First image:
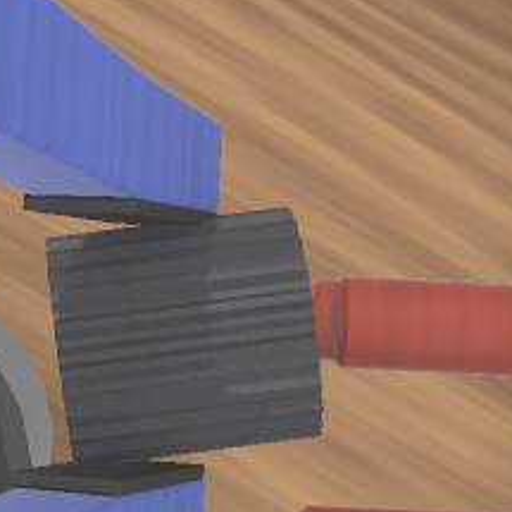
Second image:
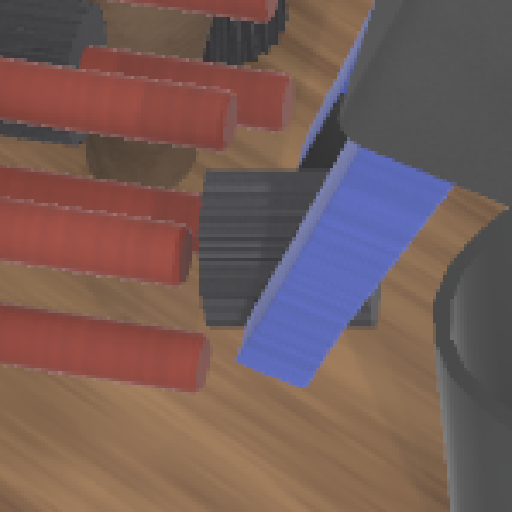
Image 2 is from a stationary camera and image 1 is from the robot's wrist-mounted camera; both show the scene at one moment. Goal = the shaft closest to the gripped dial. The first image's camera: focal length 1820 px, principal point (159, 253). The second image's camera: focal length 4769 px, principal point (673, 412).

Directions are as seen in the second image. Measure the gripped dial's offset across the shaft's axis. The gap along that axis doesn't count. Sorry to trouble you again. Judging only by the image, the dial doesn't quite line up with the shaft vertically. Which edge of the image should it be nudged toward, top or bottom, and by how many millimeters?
Bottom, 1.5 mm
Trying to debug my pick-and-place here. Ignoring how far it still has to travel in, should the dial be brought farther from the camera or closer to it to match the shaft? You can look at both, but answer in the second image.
Farther
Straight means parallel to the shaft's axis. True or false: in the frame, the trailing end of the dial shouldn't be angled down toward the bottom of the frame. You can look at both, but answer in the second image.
False
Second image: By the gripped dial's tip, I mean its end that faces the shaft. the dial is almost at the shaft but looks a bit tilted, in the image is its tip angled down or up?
its tip is angled down.
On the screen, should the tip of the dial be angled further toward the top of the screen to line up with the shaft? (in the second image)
Yes
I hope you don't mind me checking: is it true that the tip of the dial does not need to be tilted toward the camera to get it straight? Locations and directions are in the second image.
Yes
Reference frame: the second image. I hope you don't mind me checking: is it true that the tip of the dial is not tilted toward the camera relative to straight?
No
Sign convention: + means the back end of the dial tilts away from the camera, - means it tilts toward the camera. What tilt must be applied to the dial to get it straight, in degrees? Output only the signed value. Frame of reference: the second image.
-6
